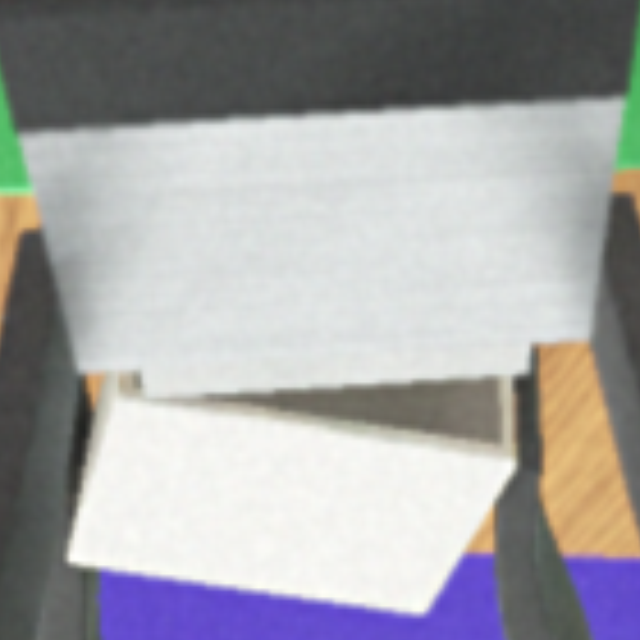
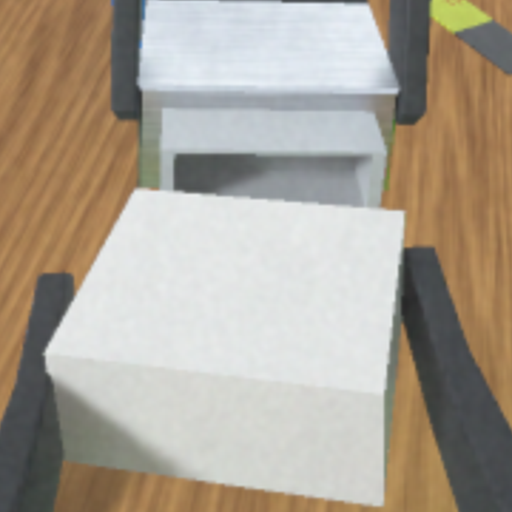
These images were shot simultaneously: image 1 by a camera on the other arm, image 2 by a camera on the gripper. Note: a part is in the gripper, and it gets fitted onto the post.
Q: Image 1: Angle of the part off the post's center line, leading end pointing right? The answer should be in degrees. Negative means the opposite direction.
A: 15

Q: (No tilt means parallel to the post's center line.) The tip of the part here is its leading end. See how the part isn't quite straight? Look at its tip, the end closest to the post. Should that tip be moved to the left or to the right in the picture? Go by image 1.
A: Left

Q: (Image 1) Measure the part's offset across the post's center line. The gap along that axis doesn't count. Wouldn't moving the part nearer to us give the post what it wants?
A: Yes

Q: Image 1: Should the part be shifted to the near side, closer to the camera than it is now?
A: Yes

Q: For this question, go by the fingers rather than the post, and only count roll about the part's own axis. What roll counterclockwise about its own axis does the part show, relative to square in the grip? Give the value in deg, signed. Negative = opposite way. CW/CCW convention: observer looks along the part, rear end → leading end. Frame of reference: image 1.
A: 0

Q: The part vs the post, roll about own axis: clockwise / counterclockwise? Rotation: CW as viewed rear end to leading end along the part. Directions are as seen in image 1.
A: Counterclockwise
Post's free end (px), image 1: [334, 324]
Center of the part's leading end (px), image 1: [324, 350]
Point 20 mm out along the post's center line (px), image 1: [340, 444]
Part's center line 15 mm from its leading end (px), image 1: [287, 437]
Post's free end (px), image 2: [272, 183]
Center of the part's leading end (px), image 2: [268, 246]
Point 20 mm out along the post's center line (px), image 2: [285, 285]
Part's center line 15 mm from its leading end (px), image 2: [243, 328]
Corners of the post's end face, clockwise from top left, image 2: [160, 149], [386, 151], [378, 215], [159, 214]
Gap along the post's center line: 9 mm
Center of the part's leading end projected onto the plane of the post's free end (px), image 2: [264, 201]
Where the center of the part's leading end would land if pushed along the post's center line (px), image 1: [321, 291]

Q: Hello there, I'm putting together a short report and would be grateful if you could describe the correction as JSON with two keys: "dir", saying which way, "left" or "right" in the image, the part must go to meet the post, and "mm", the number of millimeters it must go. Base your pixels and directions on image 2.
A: {"dir": "right", "mm": 1}

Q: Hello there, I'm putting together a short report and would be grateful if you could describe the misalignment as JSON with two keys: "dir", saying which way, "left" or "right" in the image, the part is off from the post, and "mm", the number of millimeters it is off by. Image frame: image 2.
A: {"dir": "left", "mm": 1}

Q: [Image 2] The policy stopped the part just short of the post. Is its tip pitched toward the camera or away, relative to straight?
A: Its tip is pitched away from the camera.

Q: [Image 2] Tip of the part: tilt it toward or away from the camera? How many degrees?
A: Toward, 3°
